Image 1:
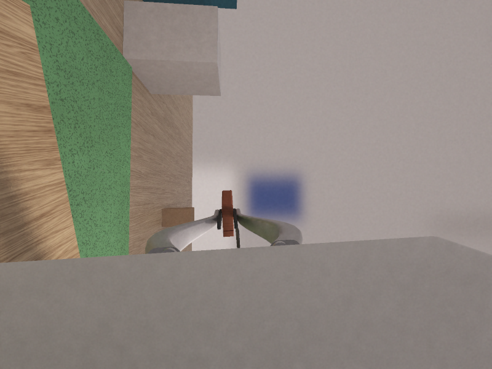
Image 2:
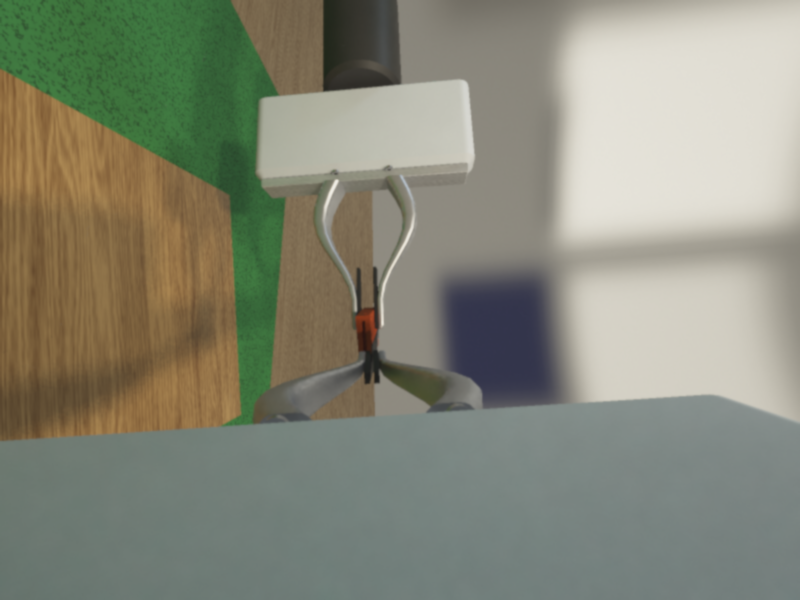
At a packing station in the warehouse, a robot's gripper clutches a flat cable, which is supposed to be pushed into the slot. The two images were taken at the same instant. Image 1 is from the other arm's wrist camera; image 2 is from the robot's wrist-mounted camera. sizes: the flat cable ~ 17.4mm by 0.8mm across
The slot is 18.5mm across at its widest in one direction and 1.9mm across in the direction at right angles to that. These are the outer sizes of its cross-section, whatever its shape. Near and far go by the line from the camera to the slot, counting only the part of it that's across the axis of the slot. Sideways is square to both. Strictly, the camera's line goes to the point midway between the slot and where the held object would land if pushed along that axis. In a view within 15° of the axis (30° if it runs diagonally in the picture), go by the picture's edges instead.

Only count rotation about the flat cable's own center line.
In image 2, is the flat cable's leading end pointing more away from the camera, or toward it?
away
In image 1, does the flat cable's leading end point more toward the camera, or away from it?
toward
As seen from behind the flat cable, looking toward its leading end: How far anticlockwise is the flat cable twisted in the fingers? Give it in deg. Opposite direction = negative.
-5.9
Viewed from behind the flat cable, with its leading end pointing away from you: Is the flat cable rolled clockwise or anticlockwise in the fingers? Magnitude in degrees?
clockwise, 5.9 deg
